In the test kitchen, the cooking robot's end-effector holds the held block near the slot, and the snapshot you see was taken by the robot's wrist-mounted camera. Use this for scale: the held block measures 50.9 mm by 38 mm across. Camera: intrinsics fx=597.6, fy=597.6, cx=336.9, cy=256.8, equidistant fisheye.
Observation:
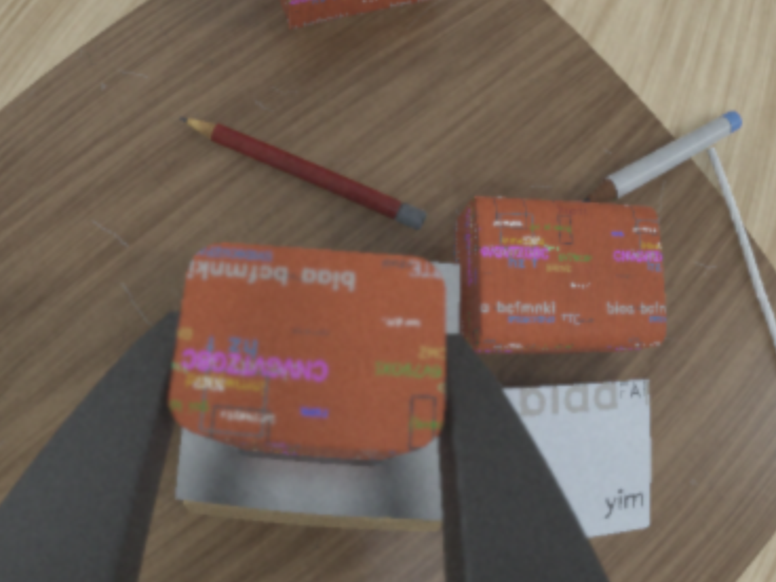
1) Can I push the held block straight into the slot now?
Yes. It's lined up and straight, so guide it straight in.
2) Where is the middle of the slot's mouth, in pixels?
(315, 397)
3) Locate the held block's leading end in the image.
(314, 392)
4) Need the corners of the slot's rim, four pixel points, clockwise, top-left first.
(236, 326), (404, 339), (397, 468), (222, 454)
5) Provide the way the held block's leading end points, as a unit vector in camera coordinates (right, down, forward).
[-0.02, 0.35, 0.94]
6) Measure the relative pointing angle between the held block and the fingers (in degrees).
61°
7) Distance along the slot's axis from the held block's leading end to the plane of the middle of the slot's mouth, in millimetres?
Unclear from nearly end-on: about 5 to 24 mm. A look from the side would settle it.
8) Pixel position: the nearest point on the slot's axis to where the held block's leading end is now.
(315, 393)
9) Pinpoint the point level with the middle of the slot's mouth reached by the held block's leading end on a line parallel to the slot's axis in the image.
(315, 396)
